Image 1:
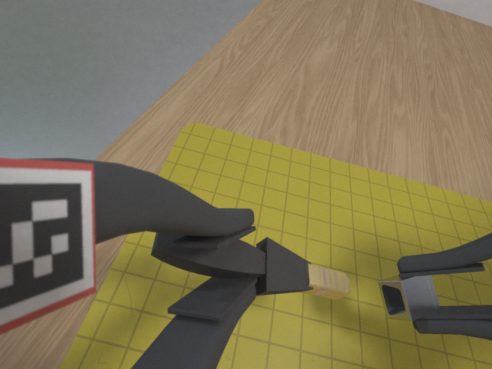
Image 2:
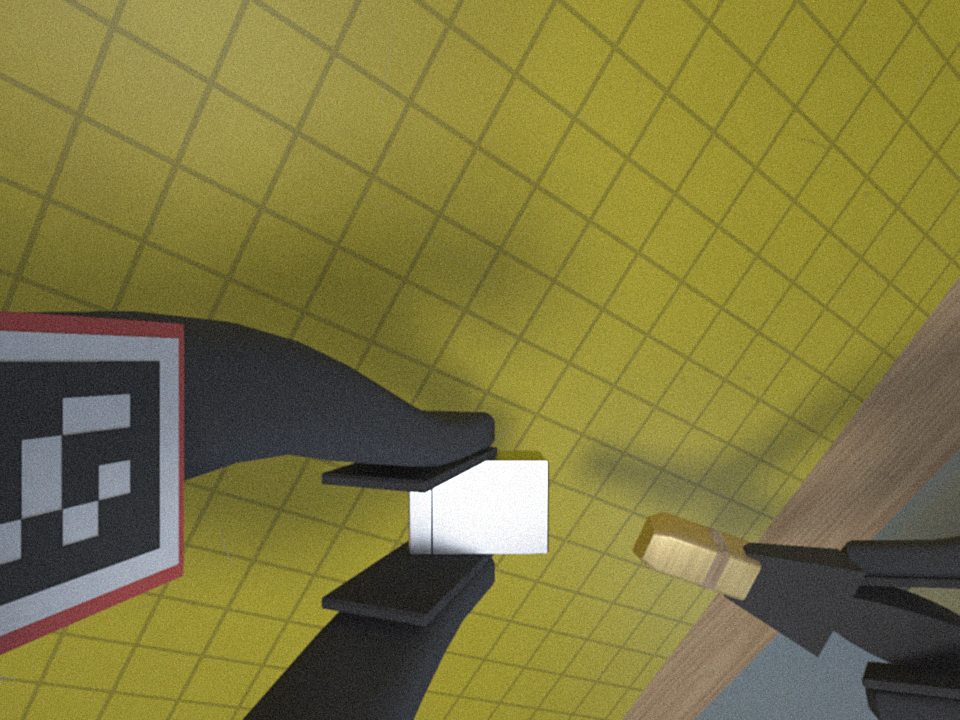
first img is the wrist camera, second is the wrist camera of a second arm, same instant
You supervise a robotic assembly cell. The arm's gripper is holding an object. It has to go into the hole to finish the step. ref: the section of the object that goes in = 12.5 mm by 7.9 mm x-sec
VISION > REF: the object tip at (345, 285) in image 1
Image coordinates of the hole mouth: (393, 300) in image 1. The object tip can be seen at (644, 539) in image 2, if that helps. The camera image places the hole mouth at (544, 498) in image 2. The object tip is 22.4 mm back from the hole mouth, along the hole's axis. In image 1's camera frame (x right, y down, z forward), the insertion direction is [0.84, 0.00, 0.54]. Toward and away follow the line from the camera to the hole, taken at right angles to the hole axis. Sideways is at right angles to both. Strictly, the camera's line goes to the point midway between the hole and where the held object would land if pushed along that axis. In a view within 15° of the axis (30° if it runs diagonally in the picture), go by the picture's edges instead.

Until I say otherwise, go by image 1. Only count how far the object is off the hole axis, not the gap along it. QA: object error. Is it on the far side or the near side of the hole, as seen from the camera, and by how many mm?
Far side, 4.1 mm
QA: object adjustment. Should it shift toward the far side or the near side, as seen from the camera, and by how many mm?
Near side, 4.1 mm
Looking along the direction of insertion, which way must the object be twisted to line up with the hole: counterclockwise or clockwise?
clockwise
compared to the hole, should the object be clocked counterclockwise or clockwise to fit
clockwise
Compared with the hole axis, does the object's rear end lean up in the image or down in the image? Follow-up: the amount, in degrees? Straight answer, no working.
Up, 20°
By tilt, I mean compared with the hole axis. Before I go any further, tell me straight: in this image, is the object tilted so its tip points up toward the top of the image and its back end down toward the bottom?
No
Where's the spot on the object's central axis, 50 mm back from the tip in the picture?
(250, 263)
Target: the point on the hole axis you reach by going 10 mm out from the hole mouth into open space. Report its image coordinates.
(381, 304)
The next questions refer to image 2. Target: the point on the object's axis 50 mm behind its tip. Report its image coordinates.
(847, 608)
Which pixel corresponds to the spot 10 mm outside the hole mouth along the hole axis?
(593, 498)
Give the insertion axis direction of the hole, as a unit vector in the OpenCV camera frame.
[-1.00, 0.00, -0.02]
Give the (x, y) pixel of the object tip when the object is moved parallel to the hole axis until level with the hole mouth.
(539, 540)
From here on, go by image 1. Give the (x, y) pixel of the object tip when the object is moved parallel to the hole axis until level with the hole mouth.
(374, 277)
